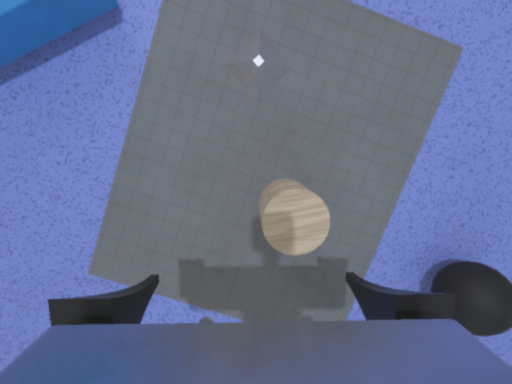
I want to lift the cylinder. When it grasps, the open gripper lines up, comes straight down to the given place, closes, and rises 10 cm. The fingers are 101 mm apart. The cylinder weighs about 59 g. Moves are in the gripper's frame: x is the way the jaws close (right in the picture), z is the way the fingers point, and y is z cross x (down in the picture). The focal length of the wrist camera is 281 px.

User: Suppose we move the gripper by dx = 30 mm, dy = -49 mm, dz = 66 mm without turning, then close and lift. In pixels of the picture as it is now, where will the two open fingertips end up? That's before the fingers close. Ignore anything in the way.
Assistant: (224, 174) and (359, 173)

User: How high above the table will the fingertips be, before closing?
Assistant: 34 mm

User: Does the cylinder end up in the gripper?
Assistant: No

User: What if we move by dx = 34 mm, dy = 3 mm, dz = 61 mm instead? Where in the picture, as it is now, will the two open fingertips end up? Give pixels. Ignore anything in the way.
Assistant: (229, 244) and (361, 243)

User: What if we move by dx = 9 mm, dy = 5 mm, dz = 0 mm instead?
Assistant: (177, 287) and (362, 285)

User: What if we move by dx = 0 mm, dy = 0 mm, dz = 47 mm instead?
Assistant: (180, 247) and (323, 246)

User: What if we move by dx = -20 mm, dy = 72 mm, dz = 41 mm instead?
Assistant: (154, 345) and (294, 342)

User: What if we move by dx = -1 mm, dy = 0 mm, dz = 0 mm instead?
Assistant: (157, 278) and (344, 276)

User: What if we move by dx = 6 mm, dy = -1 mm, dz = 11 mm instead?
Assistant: (175, 267) and (349, 265)

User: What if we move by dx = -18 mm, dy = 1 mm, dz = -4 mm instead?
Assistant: (121, 283) and (314, 281)
